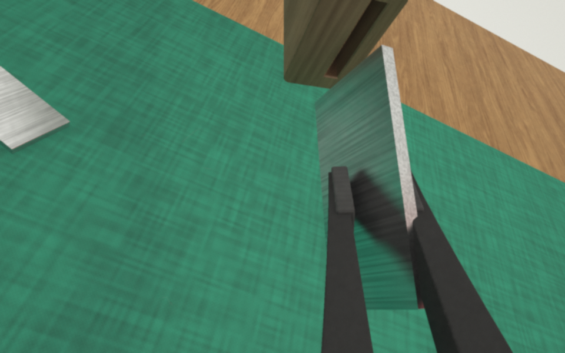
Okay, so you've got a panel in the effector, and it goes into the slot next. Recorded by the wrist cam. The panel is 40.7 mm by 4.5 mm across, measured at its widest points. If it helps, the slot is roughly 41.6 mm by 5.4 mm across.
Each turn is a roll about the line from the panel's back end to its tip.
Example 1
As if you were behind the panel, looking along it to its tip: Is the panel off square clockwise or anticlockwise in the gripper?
clockwise
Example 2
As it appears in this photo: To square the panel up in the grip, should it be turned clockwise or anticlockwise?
anticlockwise
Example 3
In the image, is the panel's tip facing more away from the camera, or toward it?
away
